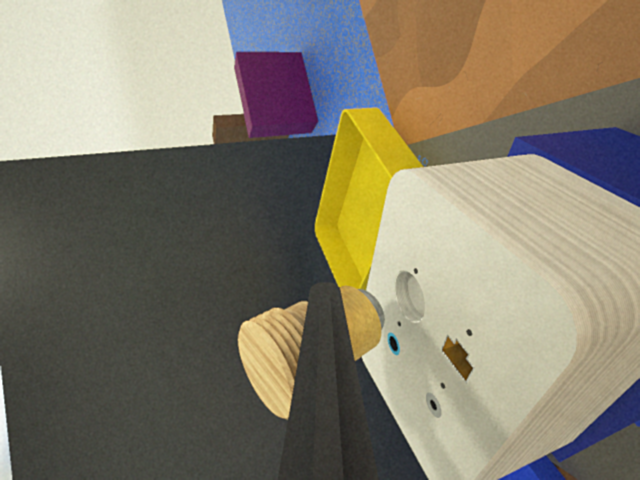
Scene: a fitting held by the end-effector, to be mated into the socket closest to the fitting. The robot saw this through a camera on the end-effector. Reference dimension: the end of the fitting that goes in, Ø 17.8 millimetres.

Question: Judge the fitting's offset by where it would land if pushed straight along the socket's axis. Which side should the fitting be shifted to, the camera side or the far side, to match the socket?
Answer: The camera side, 7.3 mm.

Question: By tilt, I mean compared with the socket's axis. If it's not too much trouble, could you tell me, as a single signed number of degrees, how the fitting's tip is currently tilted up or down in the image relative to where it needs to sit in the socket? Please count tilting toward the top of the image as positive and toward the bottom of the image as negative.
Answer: +11.9°

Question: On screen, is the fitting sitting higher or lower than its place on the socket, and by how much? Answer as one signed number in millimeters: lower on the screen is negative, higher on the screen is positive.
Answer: -1.2 mm

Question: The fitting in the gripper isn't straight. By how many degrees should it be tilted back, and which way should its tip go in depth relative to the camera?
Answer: 14.4°, tip toward the camera

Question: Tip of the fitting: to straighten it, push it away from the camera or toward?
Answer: Toward

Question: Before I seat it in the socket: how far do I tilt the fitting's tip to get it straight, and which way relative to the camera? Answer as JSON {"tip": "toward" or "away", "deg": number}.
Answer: {"tip": "toward", "deg": 14.4}
